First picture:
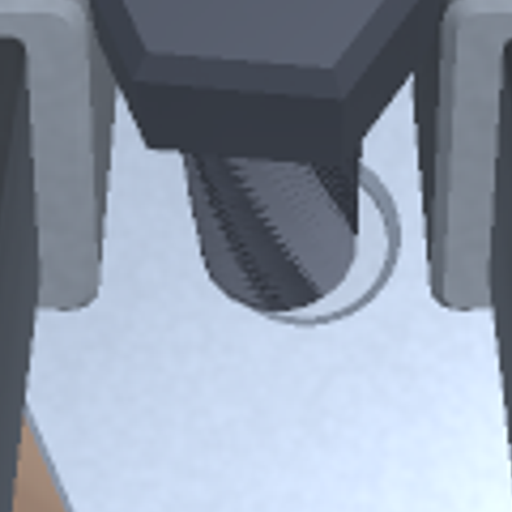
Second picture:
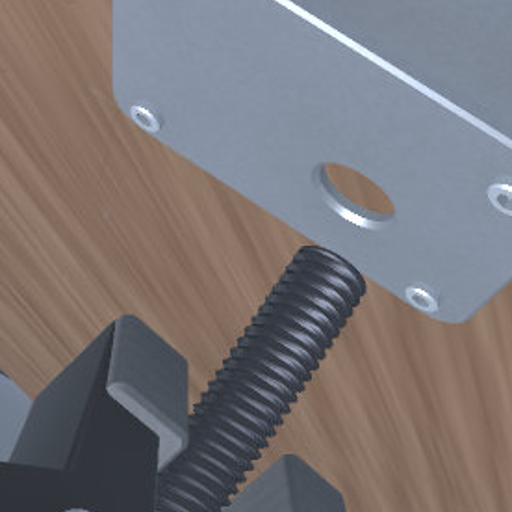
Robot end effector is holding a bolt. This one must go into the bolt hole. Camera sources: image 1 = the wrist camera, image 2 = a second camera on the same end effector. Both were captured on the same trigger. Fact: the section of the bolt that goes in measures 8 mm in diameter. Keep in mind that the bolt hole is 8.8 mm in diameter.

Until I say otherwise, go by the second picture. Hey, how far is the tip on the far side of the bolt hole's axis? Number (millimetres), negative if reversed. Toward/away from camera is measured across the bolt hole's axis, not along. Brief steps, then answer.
The second picture: tip at (333, 269), bolt hole at (353, 197)
The first picture: tip at (278, 238), bolt hole at (305, 234)
Let g be the gap along the axis, d the offset away from the second picture's camera, and s the offset to the right in the second picture
s ≈ 2.4 mm
In the second picture it looks 6.8 mm out along the axis: 0.89 g + 0.45 d - 0.01 s = 6.8
In the first picture it looks -0.2 mm out along the axis: 0.3 g + 0.87 d - 0.39 s = -0.2
Solving: g = 8.8 mm, d = -2.2 mm
=> -2.2
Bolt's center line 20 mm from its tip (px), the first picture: (268, 98)
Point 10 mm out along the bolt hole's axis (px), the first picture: (307, 174)
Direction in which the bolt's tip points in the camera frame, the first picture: [0.03, 0.51, 0.86]
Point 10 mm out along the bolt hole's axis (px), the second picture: (300, 272)
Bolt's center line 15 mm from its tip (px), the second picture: (250, 394)
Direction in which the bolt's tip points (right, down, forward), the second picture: [0.55, -0.79, 0.28]
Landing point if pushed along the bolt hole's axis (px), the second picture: (378, 202)
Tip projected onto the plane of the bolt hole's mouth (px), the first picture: (278, 286)
